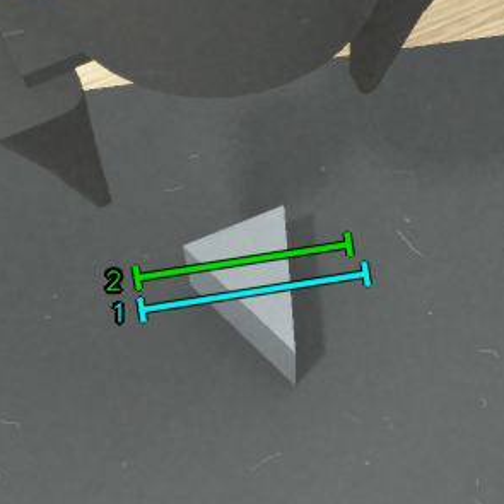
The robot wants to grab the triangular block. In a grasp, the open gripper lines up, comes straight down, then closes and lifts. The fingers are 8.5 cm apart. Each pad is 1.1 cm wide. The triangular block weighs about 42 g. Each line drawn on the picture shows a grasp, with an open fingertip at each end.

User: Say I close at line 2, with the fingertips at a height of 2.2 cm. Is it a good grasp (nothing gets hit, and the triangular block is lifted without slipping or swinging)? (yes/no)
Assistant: yes
